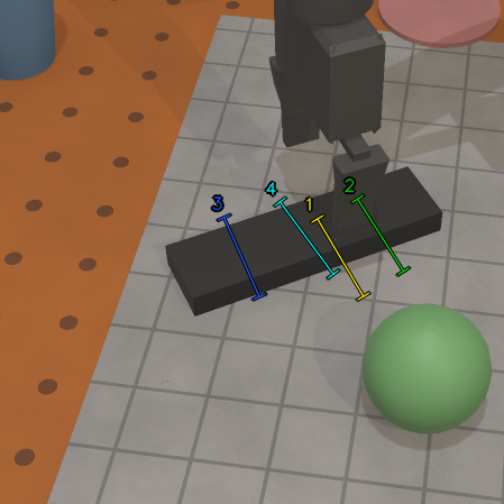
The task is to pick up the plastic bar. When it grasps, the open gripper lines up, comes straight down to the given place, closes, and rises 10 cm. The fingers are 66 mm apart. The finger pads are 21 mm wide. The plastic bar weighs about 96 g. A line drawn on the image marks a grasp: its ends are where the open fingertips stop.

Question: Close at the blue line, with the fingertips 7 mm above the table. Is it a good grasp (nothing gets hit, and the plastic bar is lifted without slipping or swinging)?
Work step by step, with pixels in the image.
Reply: Open fingertips: [224, 217] and [259, 296]
Way in: clear.
The fingers overlap it by 9 mm from their tips.
Width at the pads: 44 mm
Once gripped, the pads press on it head-on.
Weight: about 96 g
Center of mass: [306, 237], 40 mm horizontally from the middle of where it's gripped
The pads can hold that.
Answer: Yes
